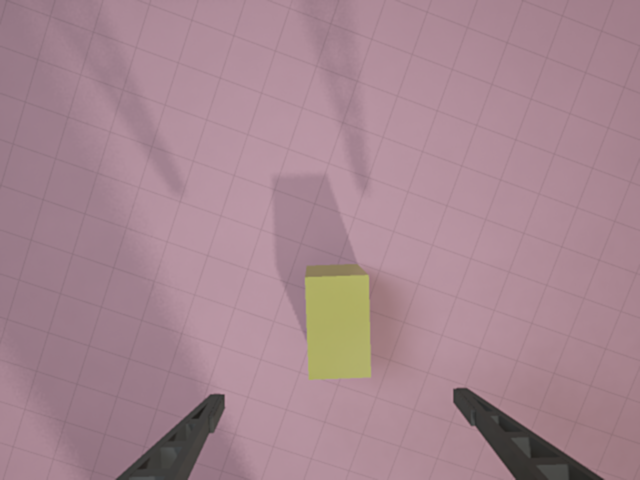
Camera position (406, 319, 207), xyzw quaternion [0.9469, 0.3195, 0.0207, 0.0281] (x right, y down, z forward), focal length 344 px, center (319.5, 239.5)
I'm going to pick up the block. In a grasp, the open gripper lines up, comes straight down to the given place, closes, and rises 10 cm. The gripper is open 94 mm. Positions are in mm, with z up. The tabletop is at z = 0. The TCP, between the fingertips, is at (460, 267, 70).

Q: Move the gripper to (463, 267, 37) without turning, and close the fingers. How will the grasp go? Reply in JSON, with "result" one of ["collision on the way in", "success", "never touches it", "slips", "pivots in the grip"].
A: {"result": "success"}

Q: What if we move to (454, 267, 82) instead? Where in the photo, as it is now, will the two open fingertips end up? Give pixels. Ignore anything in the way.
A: (205, 410) and (455, 404)

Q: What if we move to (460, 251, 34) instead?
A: (224, 387) and (406, 383)

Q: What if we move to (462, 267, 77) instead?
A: (226, 414) and (465, 408)

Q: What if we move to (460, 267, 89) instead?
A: (211, 429) and (474, 422)

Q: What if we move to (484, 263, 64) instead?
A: (269, 434) and (484, 428)

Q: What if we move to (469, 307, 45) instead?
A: (304, 321) and (498, 317)

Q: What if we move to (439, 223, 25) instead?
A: (167, 396) and (340, 392)
